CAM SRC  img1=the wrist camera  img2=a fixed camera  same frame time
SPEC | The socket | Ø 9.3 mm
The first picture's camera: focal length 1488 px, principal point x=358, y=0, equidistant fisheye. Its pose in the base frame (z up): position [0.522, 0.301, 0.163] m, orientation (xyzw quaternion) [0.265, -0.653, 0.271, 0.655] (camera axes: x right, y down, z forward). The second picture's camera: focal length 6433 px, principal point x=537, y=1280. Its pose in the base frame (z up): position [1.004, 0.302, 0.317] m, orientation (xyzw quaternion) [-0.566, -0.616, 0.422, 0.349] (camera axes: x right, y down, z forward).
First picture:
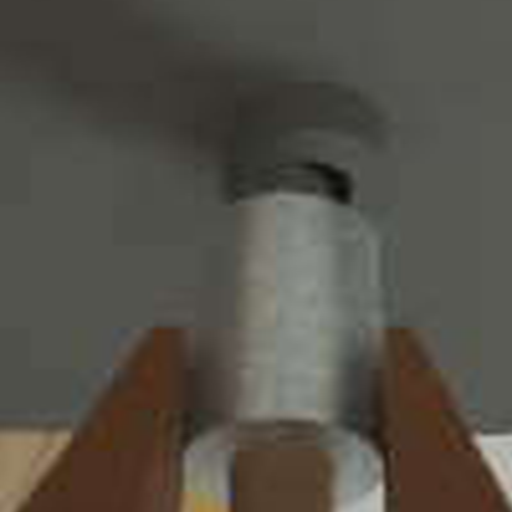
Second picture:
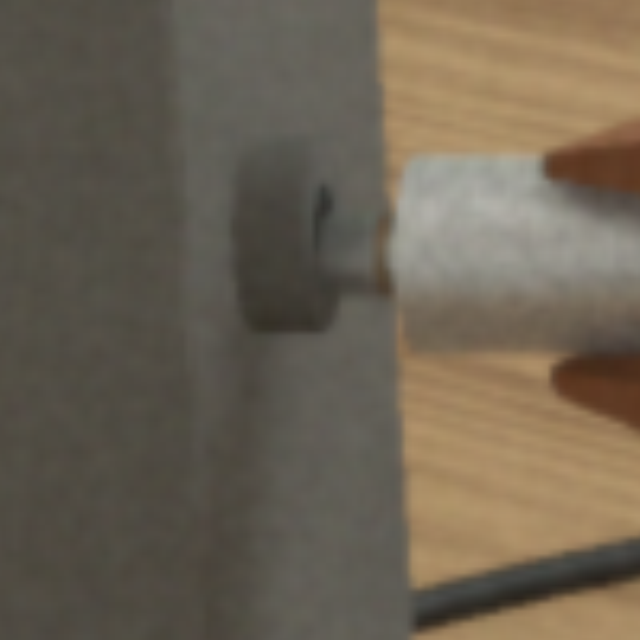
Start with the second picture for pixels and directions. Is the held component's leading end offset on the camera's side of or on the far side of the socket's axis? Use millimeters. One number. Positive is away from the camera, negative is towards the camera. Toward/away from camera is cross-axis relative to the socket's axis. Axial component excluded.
0.0
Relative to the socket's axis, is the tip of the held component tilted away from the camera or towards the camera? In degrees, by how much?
0 degrees
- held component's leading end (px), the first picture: x=290, y=187
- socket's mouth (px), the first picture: x=311, y=189
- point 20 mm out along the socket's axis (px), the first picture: x=309, y=339
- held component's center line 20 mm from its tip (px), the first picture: x=286, y=337
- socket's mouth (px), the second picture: x=324, y=231
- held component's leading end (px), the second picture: x=325, y=256
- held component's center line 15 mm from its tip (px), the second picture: x=475, y=255
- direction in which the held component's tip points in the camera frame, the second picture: [-0.98, -0.03, 0.18]
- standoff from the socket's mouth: 0.2 mm
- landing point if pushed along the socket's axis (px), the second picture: x=324, y=256
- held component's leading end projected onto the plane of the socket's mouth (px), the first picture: x=290, y=186
